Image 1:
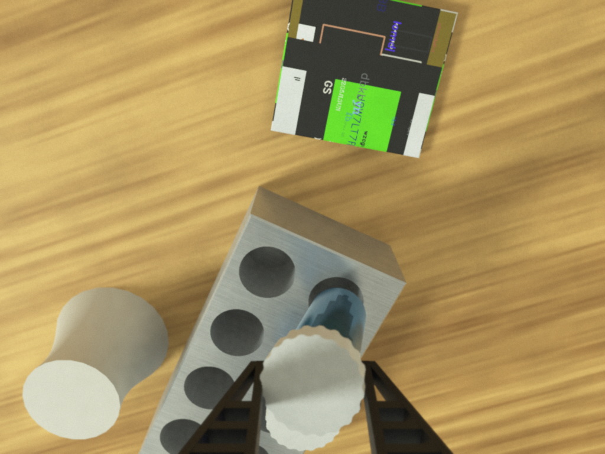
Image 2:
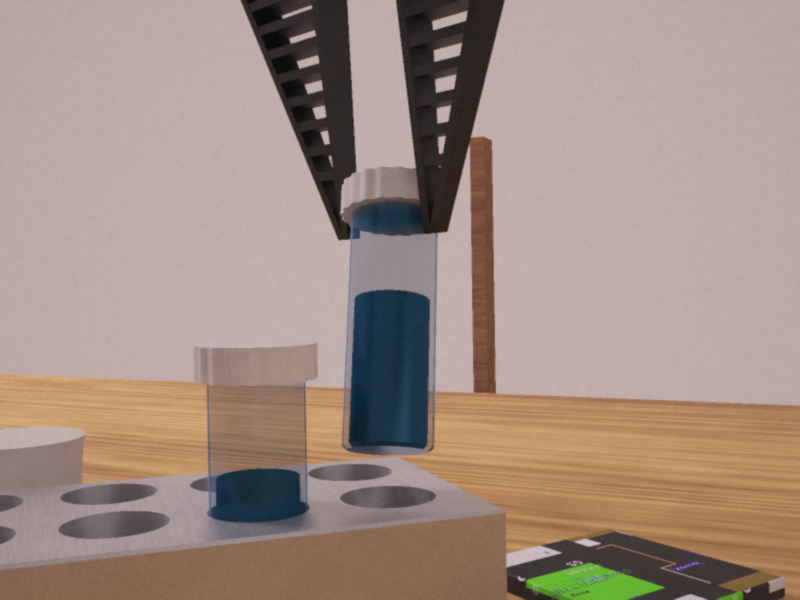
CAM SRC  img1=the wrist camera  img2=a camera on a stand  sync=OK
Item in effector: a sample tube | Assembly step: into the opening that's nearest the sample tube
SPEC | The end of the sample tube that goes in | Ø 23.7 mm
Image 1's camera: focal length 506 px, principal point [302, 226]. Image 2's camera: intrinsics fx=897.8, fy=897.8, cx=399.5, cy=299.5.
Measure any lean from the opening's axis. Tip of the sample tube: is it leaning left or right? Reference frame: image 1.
Right.

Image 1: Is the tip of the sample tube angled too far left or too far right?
Too far right

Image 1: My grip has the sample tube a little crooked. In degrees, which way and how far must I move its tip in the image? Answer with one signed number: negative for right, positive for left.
7.9°

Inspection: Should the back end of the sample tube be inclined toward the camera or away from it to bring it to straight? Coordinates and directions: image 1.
The back end should be inclined 15.0° away from the camera.

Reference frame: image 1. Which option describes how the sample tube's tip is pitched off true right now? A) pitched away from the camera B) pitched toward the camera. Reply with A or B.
A
